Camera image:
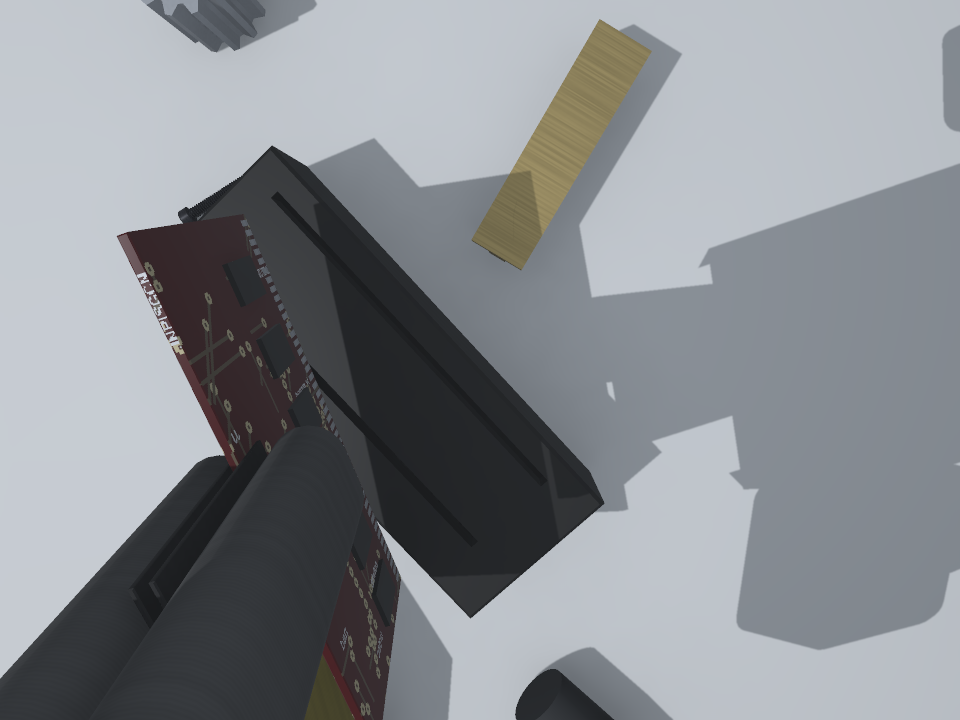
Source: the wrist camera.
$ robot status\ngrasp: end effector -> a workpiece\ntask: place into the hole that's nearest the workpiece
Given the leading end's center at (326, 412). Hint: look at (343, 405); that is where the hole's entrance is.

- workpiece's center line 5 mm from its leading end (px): (321, 420)
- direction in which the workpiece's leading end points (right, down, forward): [-0.04, -0.27, 0.96]
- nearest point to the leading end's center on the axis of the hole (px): (334, 412)
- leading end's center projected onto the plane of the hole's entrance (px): (335, 405)
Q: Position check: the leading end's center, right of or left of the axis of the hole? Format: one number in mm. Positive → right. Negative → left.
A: -1.8
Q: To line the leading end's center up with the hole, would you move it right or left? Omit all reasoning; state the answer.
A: right
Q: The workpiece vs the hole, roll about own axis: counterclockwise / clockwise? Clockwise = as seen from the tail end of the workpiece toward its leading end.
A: clockwise
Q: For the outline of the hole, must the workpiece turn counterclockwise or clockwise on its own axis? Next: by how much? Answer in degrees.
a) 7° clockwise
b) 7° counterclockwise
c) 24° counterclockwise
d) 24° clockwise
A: c
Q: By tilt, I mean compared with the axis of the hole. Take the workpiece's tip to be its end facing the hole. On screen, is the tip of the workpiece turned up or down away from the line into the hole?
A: up
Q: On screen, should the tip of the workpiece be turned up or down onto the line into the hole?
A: down
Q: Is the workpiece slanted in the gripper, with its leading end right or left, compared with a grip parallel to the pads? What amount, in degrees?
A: 0°
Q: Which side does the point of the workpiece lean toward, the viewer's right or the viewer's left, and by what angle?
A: The viewer's left, 4°
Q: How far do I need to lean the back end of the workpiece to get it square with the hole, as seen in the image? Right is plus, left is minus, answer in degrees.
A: -4°
